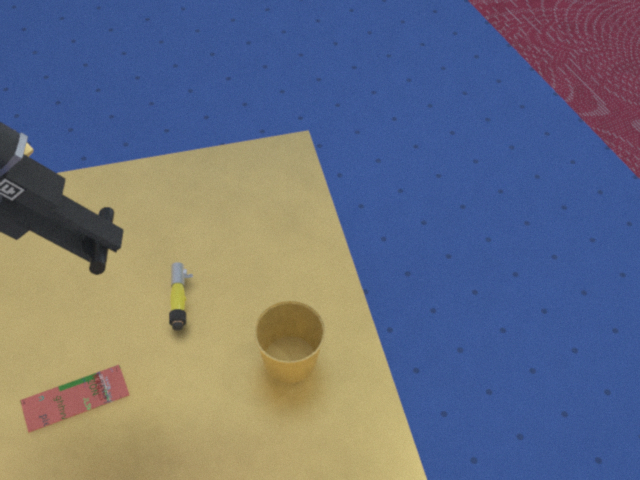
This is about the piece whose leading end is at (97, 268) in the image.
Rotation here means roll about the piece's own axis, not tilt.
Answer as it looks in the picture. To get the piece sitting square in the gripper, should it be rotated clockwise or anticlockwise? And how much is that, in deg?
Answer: clockwise, 24°
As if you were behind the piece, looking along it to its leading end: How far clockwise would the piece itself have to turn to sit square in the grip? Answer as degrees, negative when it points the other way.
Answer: -24
